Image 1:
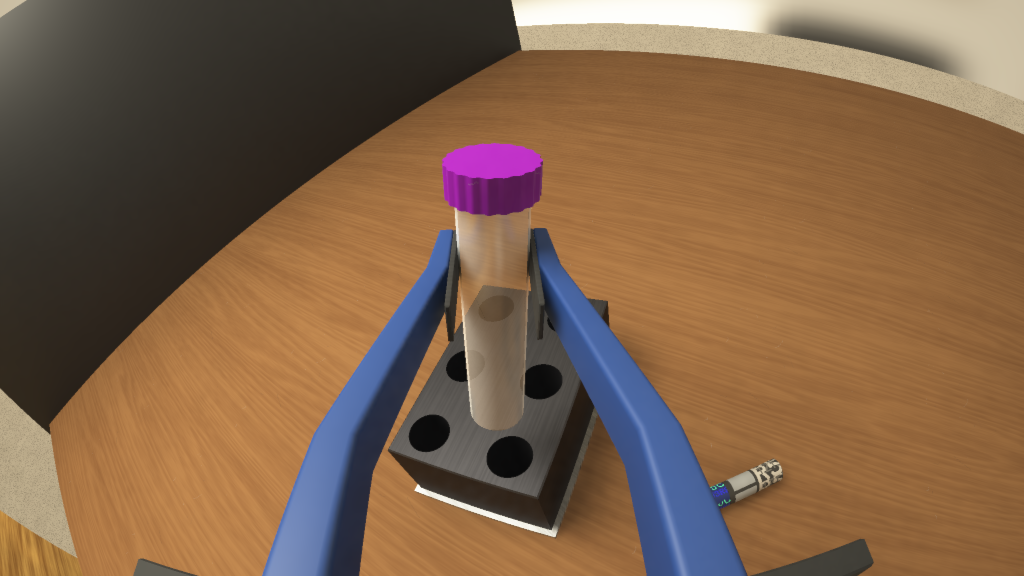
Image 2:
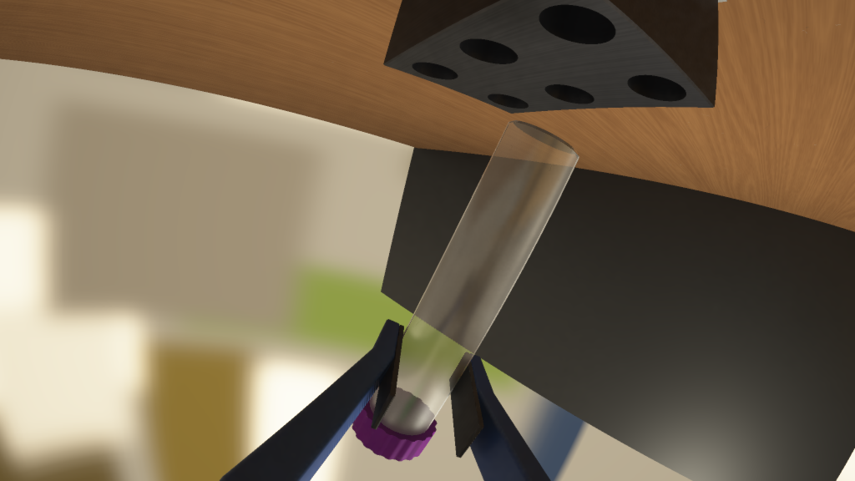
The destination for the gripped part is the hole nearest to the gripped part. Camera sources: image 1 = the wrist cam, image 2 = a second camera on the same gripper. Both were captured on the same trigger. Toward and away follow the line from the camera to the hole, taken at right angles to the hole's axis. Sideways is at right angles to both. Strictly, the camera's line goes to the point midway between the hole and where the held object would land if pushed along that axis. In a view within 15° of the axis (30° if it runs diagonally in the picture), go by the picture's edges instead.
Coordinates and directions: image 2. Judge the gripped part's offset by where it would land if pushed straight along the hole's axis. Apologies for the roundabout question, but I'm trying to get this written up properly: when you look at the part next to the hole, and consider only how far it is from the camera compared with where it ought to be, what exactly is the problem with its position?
It's too far from the camera

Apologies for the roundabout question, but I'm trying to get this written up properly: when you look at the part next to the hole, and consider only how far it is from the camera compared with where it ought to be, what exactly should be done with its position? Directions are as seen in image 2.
Move it closer to the camera

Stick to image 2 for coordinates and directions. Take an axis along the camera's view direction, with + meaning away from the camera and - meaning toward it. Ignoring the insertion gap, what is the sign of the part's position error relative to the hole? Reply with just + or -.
+

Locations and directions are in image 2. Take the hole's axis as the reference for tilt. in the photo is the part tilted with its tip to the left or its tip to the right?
right

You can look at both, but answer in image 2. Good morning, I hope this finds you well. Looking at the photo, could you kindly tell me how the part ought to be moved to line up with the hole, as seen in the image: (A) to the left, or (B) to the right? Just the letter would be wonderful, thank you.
B

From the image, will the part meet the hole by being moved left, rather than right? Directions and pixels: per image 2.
No

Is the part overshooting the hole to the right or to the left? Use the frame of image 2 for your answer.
left
